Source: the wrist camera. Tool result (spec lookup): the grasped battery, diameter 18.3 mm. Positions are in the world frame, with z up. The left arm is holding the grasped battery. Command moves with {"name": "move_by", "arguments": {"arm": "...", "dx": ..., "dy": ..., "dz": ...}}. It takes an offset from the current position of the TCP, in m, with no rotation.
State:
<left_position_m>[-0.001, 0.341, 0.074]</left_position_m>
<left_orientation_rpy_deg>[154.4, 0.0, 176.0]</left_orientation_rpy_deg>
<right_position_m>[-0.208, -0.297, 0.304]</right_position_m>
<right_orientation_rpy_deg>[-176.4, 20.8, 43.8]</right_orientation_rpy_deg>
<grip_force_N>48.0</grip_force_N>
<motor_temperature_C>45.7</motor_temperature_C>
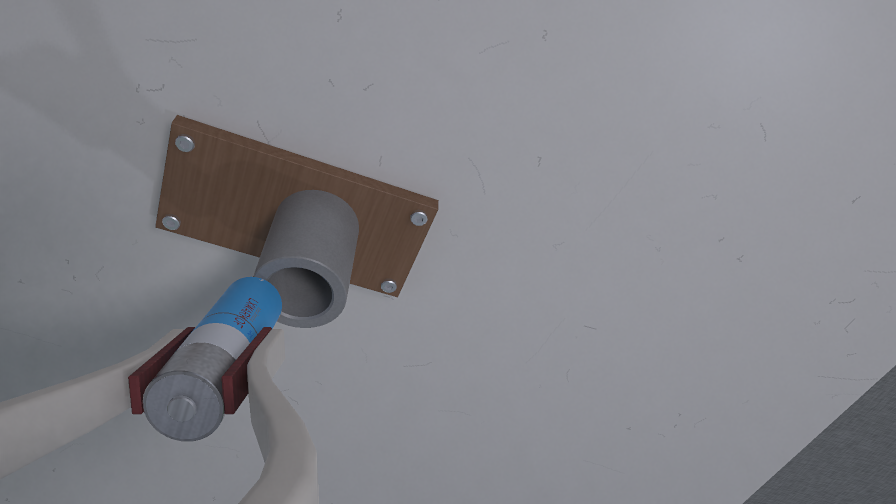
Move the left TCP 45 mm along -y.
{"name": "move_by", "arguments": {"arm": "left", "dx": 0.000, "dy": -0.045, "dz": 0.000}}
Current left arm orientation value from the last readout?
[154.4, 0.0, 176.0]
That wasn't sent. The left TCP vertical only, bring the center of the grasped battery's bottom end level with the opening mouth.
{"name": "move_by", "arguments": {"arm": "left", "dx": 0.000, "dy": 0.000, "dz": -0.003}}
